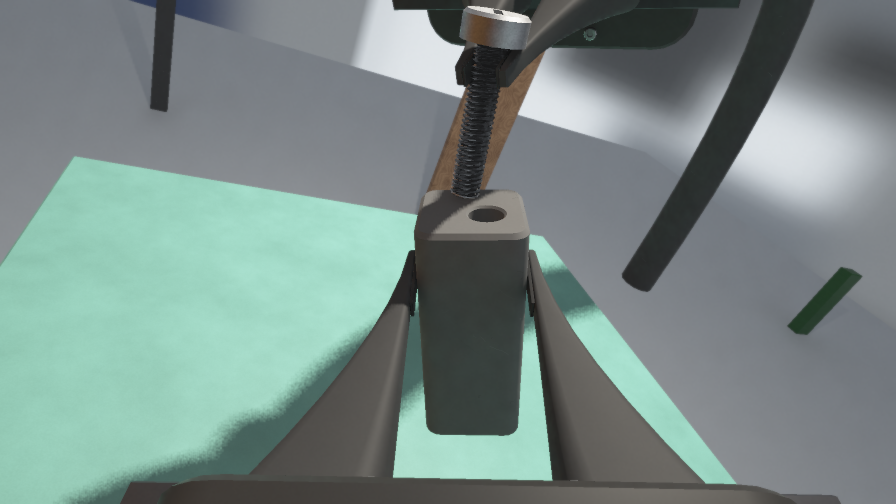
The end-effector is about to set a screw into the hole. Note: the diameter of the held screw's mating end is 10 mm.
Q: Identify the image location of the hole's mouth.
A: x=486, y=213
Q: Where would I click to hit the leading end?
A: x=464, y=193
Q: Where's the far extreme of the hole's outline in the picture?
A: x=486, y=206
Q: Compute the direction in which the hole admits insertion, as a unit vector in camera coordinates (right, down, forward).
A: [0.02, 0.88, 0.48]
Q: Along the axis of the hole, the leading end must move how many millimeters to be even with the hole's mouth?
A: 1.3 mm
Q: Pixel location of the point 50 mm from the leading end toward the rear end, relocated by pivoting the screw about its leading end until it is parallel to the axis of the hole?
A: x=463, y=26
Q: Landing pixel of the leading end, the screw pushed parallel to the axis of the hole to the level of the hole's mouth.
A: x=464, y=196
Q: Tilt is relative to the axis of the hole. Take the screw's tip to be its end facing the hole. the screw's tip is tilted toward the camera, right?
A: no
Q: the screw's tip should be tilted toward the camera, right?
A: yes
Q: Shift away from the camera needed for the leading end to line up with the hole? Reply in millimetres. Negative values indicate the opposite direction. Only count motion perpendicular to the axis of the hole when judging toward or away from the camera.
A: -13.5
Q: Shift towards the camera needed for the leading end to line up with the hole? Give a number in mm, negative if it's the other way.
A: 13.5
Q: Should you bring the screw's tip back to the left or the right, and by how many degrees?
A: The right, 10°
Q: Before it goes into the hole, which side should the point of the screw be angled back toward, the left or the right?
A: It should be angled back toward the right.
